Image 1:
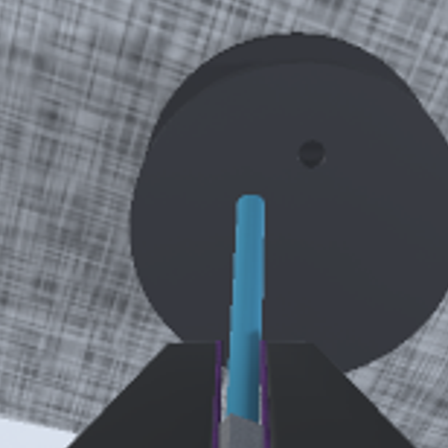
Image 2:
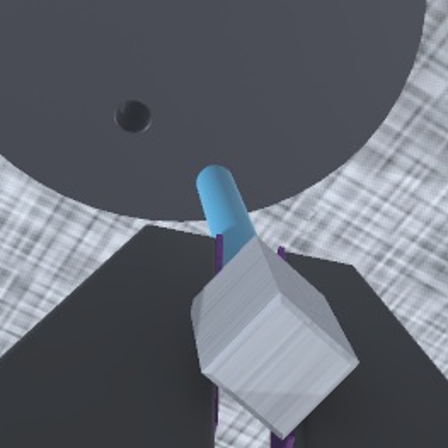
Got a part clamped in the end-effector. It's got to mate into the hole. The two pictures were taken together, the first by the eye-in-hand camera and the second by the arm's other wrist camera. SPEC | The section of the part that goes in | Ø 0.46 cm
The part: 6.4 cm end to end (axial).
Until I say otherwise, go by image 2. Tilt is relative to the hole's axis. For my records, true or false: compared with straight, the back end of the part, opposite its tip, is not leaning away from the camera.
True
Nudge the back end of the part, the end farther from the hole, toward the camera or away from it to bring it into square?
Away from it
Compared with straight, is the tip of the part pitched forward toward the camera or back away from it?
The tip is pitched back away from the camera.
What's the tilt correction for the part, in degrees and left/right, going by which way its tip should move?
4° right
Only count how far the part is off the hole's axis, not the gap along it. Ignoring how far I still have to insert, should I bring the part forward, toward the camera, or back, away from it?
I should bring it back.
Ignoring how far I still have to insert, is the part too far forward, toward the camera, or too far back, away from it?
It's too far forward.
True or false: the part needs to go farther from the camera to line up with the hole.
True
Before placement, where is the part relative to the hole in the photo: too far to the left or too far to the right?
It's too far to the right.
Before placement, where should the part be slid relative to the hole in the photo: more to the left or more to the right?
It should be slid more to the left.
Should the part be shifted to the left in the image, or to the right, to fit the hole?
It should be shifted to the left.
